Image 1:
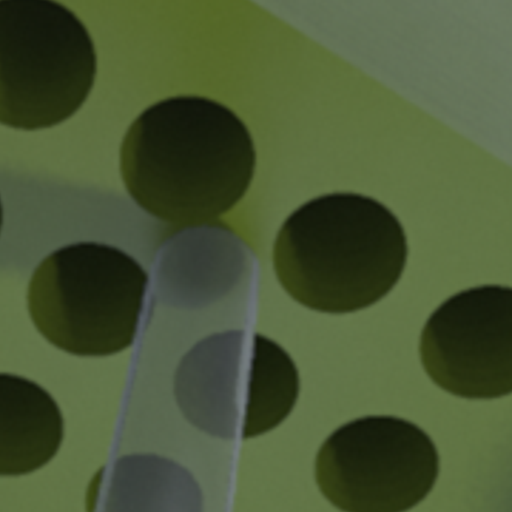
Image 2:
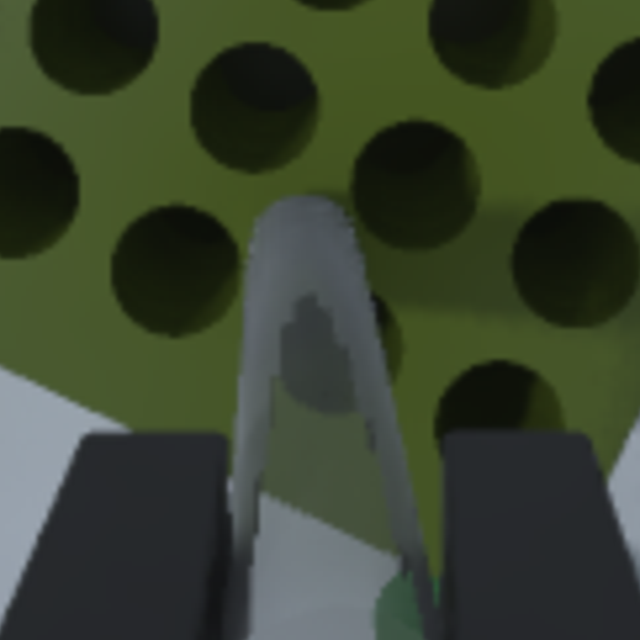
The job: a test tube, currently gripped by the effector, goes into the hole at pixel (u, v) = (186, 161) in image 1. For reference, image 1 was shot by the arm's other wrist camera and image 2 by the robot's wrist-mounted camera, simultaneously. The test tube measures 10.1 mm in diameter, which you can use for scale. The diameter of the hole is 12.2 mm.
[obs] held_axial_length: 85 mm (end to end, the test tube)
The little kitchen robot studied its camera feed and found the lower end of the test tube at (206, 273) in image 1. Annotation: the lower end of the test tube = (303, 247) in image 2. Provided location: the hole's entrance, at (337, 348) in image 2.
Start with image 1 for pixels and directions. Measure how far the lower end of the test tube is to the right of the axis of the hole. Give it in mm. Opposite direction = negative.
+2.7
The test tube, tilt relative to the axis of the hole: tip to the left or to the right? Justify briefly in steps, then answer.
Tip at (206, 273)
30 mm back along its center line: (175, 446)
If it were straight, that would be at (191, 449)
The difference has a component of 16.0 px to the left
At about 12.66 px/mm, that's 16.0 / 12.66 = 1.3 mm
Its tail end leans asin(1.3 / 30) = 2° that way, so its tip points to the right
Final answer: Right
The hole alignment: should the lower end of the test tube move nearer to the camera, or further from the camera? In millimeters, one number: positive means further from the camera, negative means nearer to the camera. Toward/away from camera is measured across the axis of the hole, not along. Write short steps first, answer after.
Image 1: tip at (206, 273), hole at (186, 161)
Image 2: tip at (303, 247), hole at (337, 348)
Let g be the gap along the axis, d the offset away from image 1's camera, and s the offset to the right in image 1
s ≈ 2.7 mm
In image 1 it looks 9.7 mm out along the axis: 0.41 g + 0.91 d - 0.02 s = 9.7
In image 2 it looks -8.7 mm out along the axis: 0.28 g - 0.96 d + 0.06 s = -8.7
Solving: g = 2.0 mm, d = 9.8 mm
Final answer: -9.8
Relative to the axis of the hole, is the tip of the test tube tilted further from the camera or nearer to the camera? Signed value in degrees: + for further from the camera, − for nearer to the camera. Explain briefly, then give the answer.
Tip at (206, 273)
30 mm back along its center line: (175, 446)
If it were straight, that would be at (191, 449)
The difference has a component of 1.1 px nearer to the camera
At about 10.73 px/mm, that's 1.1 / 10.73 = 0.1 mm
Its tail end leans asin(0.1 / 30) = 0° that way
Final answer: 0
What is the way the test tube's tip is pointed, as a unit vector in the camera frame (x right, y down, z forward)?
[0.17, -0.62, 0.76]
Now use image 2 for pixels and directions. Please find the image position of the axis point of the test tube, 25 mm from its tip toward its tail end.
(309, 323)
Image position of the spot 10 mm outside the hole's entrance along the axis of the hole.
(337, 382)
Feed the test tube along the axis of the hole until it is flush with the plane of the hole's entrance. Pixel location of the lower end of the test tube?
(304, 243)
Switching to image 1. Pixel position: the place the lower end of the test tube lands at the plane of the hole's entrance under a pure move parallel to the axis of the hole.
(206, 263)
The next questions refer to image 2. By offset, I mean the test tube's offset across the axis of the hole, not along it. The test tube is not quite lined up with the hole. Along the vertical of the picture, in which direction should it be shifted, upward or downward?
Downward
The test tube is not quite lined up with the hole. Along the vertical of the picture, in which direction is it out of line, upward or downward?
Upward
